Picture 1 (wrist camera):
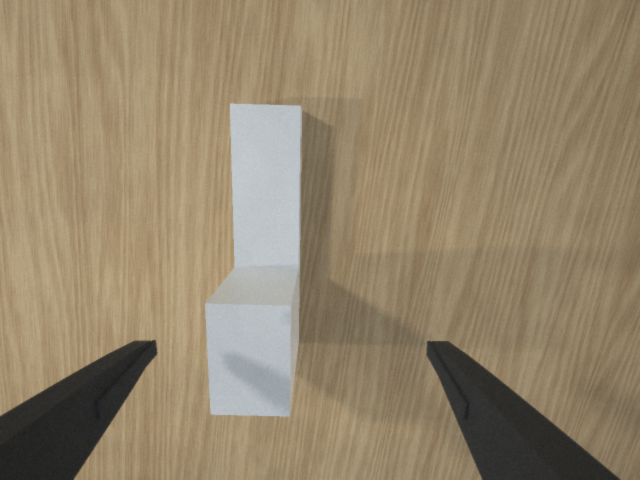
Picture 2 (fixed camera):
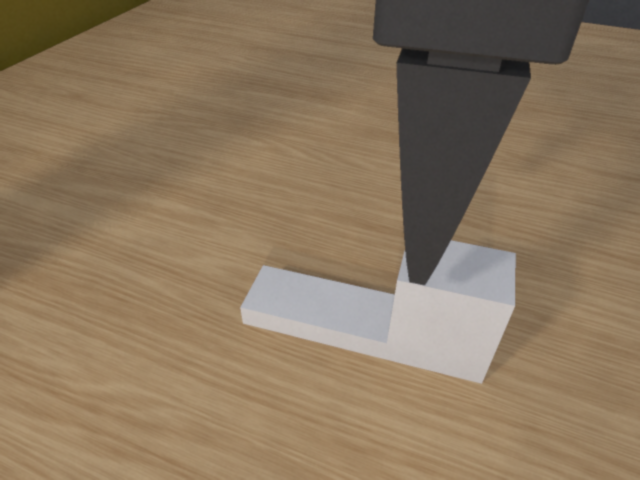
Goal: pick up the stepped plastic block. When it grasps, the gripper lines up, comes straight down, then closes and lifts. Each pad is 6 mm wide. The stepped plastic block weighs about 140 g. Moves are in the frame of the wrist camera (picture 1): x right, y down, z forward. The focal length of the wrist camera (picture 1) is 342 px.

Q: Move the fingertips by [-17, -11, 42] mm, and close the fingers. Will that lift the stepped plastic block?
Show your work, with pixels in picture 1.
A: Open fingertips: [163, 296] and [364, 296]
Their height above the table: 39 mm
Way in: clear.
The fingers overlap it by 25 mm from their tips.
Width at the pads: 35 mm
Once gripped, the pads press on it head-on.
Weight: about 140 g
Center of mass: [263, 288], 1 mm horizontally from the middle of where it's gripped
The pads can hold that.
Answer: Yes.
